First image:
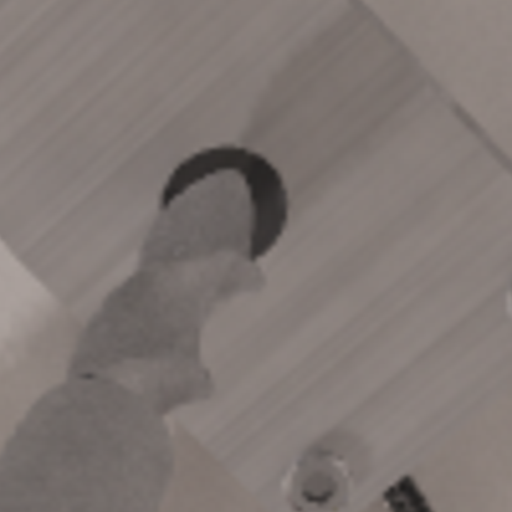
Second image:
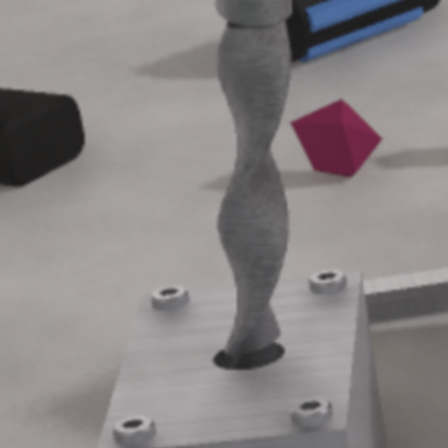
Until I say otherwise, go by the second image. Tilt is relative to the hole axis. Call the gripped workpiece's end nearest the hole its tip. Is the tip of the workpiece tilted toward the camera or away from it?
away

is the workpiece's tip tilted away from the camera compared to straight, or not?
yes

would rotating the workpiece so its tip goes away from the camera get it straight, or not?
no

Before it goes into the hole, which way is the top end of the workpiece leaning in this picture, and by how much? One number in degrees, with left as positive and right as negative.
-8°

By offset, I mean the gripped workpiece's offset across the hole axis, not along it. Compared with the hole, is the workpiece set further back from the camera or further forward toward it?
Further back

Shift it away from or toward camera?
Toward

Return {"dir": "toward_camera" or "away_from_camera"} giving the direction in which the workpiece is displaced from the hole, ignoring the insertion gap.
{"dir": "away_from_camera"}

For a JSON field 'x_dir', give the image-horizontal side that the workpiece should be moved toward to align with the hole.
left

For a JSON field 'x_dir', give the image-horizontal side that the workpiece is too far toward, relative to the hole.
right

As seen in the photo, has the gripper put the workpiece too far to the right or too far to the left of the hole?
It has put it too far to the right.
